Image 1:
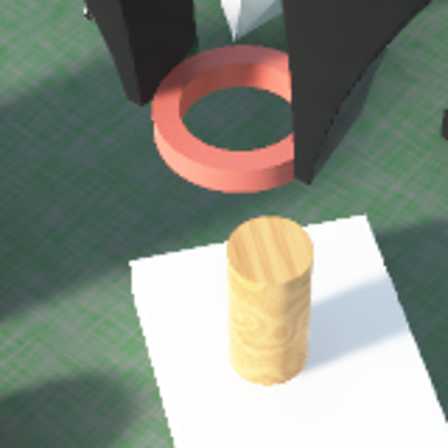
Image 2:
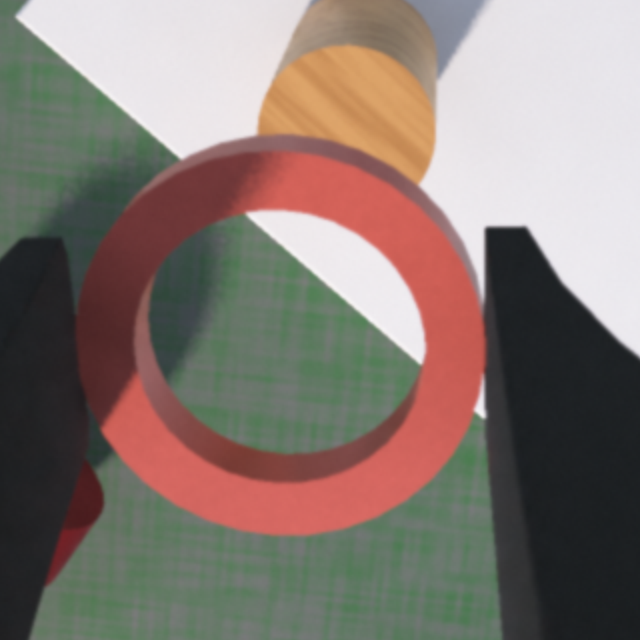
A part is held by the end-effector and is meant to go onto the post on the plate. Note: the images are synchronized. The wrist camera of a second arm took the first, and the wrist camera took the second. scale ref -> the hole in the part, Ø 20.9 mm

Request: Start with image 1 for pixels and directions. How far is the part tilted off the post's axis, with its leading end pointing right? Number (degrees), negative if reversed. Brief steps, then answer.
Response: Leading end at (242, 129)
10 mm back along its center line: (241, 83)
If it were straight, that would be at (241, 84)
The difference has a component of 0.7 px left
At about 6.17 px/mm, that's 0.7 / 6.17 = 0.1 mm
Its tail end leans asin(0.1 / 10) = 1° that way, so its leading end points right
Answer: 1
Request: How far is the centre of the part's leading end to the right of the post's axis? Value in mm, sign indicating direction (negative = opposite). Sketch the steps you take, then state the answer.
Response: Leading end at (242, 129), post at (270, 249)
Gap along the axis ≈ 34.3 mm
Pushed straight on, it lands at (242, 264)
Its miss has a component of 28.1 px left
Scale that way ≈ 5.29 px/mm
Offset = 28.1 / 5.29 = 5.3 mm
Answer: -5.3
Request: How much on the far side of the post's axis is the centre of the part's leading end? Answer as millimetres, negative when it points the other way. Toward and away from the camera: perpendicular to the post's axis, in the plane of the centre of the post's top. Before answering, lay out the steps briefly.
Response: Image 1: leading end at (242, 129), post at (270, 249)
Image 2: leading end at (287, 325), post at (346, 134)
Let g be the gap along the axis, d the offset away from image 1's camera, and s the offset to the right in image 1
s ≈ -5.3 mm
In image 1 it looks 19.7 mm out along the axis: 0.65 g + 0.76 d + 0.01 s = 19.7
In image 2 it looks 14.8 mm out along the axis: 0.26 g - 0.68 d - 0.69 s = 14.8
Solving: g = 34.2 mm, d = -3.3 mm
Answer: -3.3
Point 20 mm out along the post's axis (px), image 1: (272, 174)
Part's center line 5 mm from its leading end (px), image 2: (279, 350)
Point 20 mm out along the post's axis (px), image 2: (332, 195)
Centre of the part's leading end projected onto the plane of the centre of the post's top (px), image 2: (320, 194)
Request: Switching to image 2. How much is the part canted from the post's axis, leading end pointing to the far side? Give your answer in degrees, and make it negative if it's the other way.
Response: 0
